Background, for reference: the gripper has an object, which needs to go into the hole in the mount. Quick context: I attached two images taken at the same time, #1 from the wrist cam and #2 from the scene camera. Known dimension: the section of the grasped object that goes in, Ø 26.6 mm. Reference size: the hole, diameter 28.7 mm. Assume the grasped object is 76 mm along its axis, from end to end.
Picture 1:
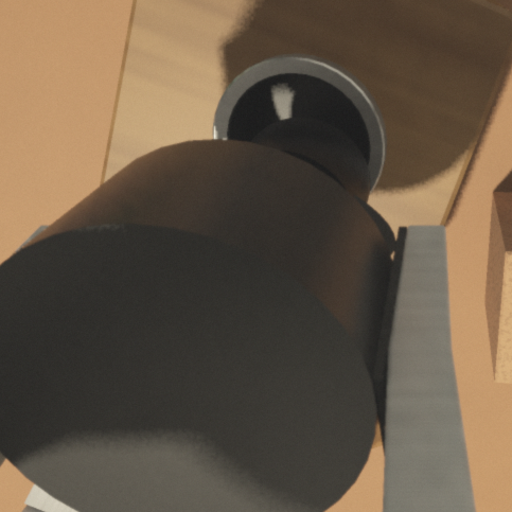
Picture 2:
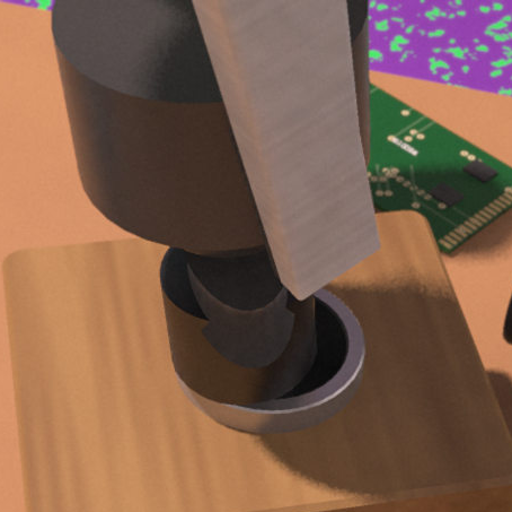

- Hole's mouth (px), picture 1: (299, 145)
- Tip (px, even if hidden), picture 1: (308, 177)
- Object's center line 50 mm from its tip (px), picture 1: (239, 296)
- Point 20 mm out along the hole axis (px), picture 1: (279, 171)
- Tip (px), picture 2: (244, 353)
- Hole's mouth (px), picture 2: (270, 340)
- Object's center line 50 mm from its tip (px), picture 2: (223, 140)
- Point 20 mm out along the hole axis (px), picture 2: (273, 261)
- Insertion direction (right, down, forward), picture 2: [-0.06, 0.71, 0.70]
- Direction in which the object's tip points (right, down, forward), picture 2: [0.03, 0.70, 0.71]
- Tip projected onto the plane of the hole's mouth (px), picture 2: (244, 357)
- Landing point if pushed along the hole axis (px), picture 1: (309, 175)

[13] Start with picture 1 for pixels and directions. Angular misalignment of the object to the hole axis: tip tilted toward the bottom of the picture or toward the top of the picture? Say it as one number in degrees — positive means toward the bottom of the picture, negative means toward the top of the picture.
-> -4

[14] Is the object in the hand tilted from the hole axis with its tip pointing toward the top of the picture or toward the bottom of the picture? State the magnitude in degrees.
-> Up, 4°

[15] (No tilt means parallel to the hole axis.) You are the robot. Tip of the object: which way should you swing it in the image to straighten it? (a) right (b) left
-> b

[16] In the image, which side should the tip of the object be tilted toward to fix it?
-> Left

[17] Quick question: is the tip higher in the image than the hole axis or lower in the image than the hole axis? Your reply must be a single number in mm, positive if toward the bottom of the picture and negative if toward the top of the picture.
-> +6.5

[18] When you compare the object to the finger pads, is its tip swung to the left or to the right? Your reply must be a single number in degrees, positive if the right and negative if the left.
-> -1
